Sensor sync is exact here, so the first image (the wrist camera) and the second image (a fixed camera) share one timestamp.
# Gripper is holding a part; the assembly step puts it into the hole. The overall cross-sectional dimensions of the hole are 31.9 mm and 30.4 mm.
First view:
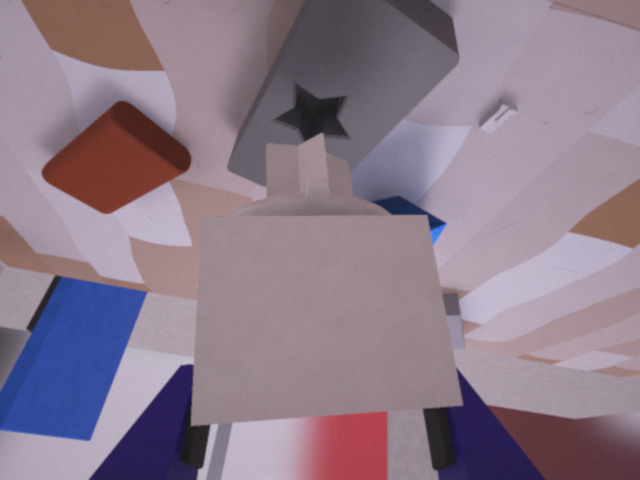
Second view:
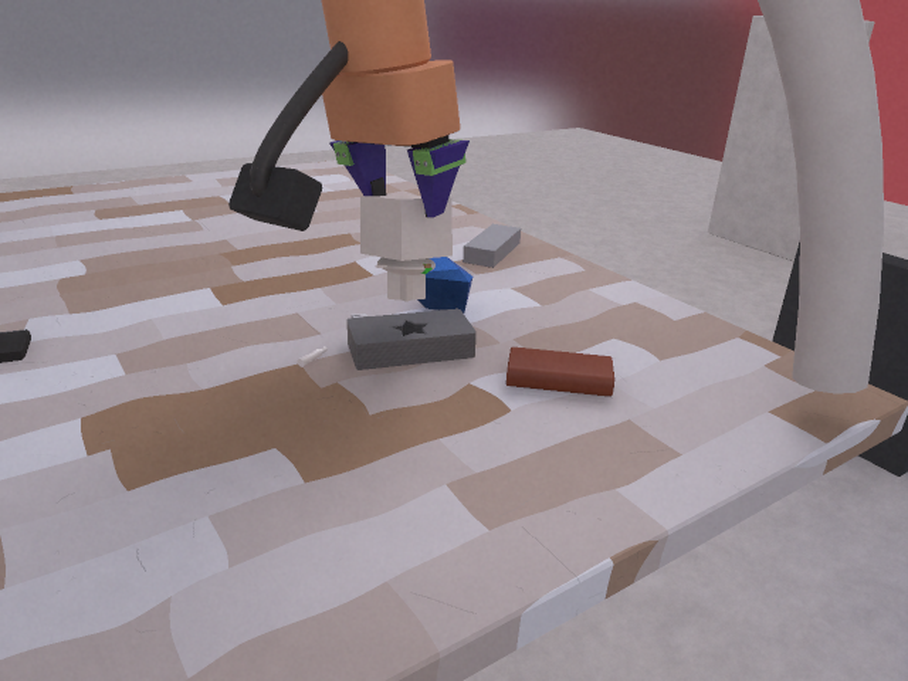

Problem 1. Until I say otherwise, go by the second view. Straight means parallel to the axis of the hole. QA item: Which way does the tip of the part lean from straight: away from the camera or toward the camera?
The tip leans 13° toward the camera.
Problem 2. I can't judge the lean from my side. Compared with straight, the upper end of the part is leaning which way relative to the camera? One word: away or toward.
away
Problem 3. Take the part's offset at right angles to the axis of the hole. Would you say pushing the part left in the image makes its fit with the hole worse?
Yes
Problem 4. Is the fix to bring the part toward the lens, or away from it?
Away from the lens, 4.0 mm.
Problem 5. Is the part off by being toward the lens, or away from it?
Toward the lens, 4.0 mm.
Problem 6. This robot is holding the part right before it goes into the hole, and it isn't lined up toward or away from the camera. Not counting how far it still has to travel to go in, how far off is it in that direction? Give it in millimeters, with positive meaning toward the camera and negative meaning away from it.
+4.0 mm
